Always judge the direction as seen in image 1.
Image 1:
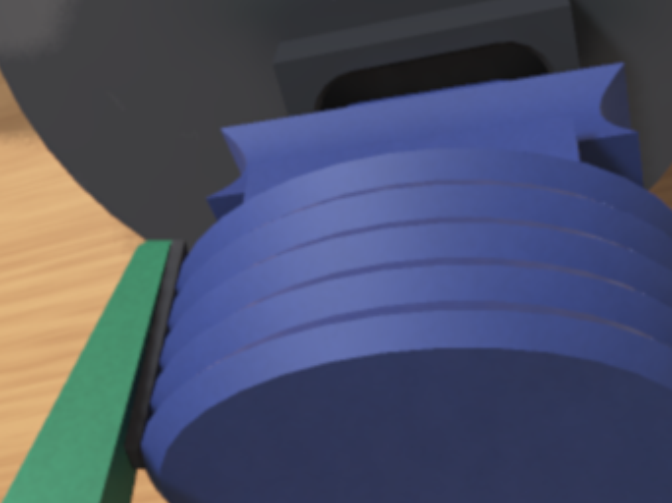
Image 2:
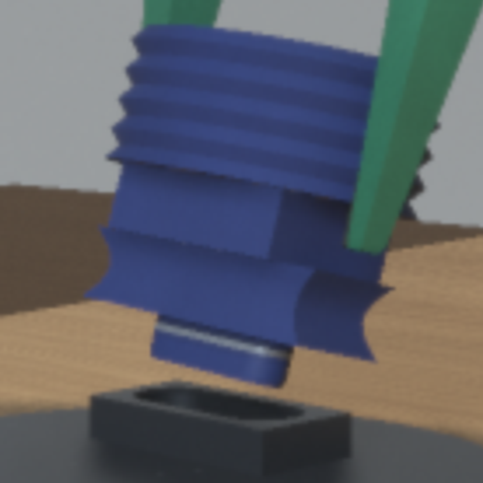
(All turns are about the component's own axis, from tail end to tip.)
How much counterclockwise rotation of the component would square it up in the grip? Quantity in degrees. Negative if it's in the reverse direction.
-12
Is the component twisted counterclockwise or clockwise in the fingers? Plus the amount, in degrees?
12° counterclockwise
